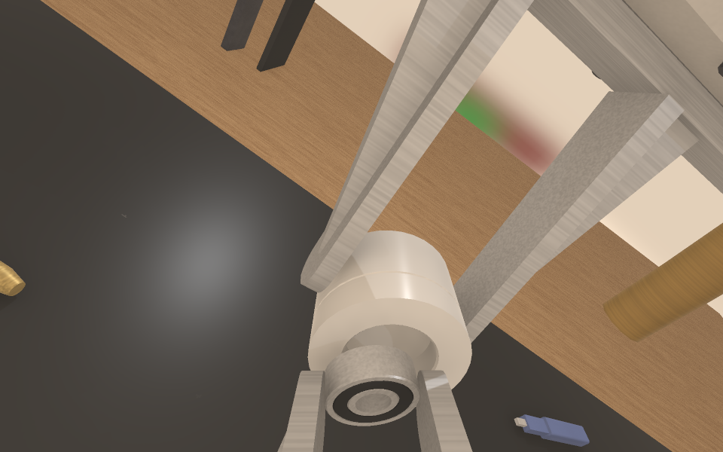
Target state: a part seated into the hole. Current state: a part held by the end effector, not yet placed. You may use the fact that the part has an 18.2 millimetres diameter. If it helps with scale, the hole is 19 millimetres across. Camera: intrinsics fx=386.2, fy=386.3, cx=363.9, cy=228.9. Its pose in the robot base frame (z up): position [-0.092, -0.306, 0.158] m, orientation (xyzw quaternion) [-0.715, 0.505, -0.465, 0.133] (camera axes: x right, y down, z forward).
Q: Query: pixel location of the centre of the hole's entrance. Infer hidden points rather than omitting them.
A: [389, 360]
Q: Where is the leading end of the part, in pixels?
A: [369, 372]
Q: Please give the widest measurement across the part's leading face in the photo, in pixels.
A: 90
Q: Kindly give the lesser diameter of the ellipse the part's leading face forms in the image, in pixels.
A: 50
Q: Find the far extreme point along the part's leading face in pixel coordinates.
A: [370, 395]
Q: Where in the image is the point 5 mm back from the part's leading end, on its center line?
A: [372, 396]
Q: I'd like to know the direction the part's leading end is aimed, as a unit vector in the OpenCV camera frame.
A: [-0.10, -0.61, 0.78]
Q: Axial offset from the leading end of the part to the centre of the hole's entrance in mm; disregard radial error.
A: 1.5 mm
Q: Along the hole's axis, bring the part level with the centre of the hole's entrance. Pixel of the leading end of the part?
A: [369, 366]
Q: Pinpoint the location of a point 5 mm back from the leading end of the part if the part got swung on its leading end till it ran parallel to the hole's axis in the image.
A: [370, 394]
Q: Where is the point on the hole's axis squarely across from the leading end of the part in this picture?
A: [390, 366]
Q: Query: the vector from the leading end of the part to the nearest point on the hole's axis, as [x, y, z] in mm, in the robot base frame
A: [0.4, -2.4, 3.7]
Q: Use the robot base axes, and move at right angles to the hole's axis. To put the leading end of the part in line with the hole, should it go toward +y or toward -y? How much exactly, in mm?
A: 2.4 mm -y
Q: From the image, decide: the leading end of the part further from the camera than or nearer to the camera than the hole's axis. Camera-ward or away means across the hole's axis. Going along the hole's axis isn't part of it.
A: further
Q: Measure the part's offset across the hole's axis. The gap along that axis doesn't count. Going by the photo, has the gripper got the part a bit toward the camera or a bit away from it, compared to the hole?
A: A bit away from the camera, 1.7 mm.
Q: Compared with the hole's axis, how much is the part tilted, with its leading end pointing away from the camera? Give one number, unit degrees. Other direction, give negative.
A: -7
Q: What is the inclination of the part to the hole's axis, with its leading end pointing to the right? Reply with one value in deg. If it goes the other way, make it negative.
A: -5
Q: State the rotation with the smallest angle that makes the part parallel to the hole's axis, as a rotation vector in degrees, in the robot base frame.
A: [-1, 3, -8]
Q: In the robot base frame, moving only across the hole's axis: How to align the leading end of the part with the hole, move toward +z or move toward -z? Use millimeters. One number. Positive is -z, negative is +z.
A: -3.7
